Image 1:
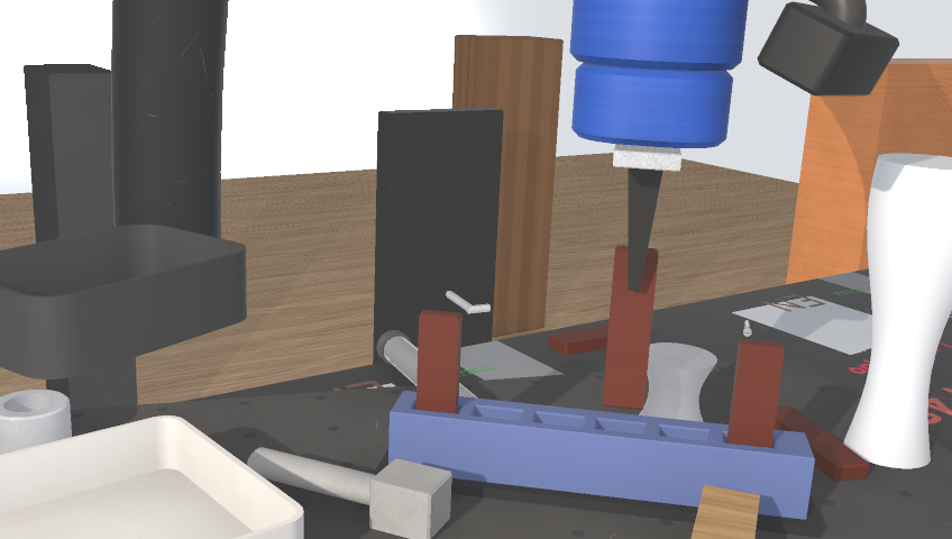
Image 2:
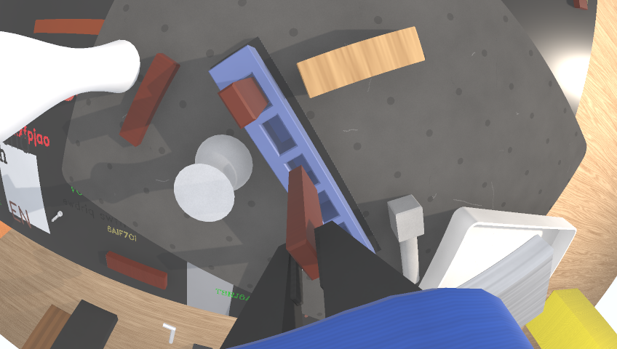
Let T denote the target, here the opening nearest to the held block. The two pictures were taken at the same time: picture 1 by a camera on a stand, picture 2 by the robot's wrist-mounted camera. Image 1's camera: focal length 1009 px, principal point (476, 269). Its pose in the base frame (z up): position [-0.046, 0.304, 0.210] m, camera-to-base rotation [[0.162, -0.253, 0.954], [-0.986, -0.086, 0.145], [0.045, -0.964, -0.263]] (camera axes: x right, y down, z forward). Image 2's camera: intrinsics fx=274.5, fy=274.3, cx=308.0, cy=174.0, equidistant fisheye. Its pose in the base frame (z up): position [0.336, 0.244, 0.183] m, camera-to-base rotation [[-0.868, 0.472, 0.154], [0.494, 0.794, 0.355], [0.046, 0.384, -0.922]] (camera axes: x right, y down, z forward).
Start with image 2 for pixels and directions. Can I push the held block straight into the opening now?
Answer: Yes. It's lined up and straight, so slide it straight in.
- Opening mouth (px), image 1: (621, 425)
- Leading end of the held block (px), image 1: (622, 405)
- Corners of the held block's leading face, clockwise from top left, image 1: (604, 400), (641, 404), (641, 409), (604, 406)
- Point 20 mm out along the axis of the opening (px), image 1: (625, 382)
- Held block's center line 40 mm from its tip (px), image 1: (630, 317)
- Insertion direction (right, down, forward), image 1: [-0.05, 0.96, 0.26]
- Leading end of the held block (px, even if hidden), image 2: (303, 180)
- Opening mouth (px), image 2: (302, 173)
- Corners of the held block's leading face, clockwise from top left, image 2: (291, 171), (300, 166), (314, 188), (305, 193)
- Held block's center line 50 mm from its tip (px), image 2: (307, 230)
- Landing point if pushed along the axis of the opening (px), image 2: (302, 173)
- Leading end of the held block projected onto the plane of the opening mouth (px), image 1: (621, 425)
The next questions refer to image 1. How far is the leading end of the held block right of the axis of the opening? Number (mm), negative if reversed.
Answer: -0.1
